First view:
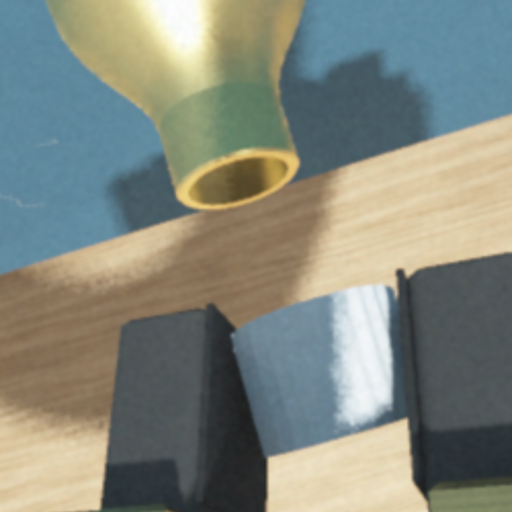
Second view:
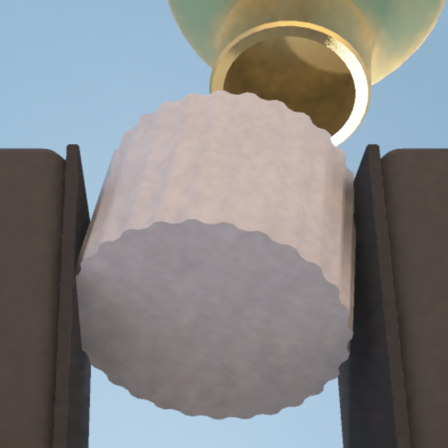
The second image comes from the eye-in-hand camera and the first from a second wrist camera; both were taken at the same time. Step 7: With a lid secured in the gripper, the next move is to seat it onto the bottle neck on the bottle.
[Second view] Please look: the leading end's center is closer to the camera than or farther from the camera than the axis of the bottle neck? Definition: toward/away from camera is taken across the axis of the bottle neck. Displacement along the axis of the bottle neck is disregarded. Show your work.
The second view: leading end at [230, 196], bottle neck at [288, 95]
The first view: leading end at [312, 314], bottle neck at [238, 182]
Let g be the gap along the axis, d the offset away from the second view's camera, and s the offset to the right in the second view
s ≈ -4.1 mm
In the second view it looks 9.3 mm out along the axis: 0.55 g + 0.84 d + 0.03 s = 9.3
In the first view it looks 18.5 mm out along the axis: 0.93 g - 0.37 d + 0.09 s = 18.5
Solving: g = 19.6 mm, d = -1.6 mm
=> closer
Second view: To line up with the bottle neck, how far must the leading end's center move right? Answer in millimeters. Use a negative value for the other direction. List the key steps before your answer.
Leading end at [230, 196], bottle neck at [288, 95]
Gap along the axis ≈ 19.7 mm
Pushed straight on, it lands at [251, 76]
Its miss has a component of 39.4 px left
Scale that way ≈ 9.7 px/mm
Offset = 39.4 / 9.7 = 4.1 mm
=> 4.1
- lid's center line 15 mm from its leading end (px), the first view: [345, 425]
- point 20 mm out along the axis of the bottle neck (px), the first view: [280, 325]
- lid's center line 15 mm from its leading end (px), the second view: [208, 318]
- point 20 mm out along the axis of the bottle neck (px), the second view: [273, 219]
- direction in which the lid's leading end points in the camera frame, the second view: [0.16, -0.68, 0.71]
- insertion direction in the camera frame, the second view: [0.16, -0.68, 0.71]
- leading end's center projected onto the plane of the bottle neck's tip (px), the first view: [270, 174]
